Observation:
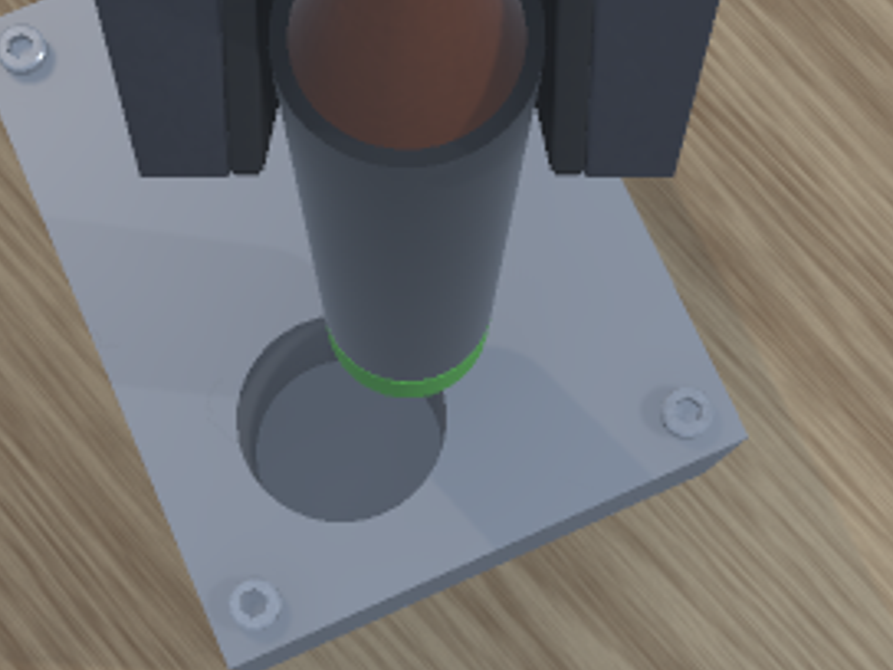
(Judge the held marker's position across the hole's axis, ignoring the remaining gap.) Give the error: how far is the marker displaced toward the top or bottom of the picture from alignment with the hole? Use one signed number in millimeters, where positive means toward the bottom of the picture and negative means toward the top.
-9.1 mm
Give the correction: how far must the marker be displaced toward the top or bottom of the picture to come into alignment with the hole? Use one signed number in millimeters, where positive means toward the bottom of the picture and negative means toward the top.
+9.1 mm
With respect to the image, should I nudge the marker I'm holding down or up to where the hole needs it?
down
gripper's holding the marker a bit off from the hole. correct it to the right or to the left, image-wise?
to the left
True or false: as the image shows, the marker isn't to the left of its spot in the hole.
True
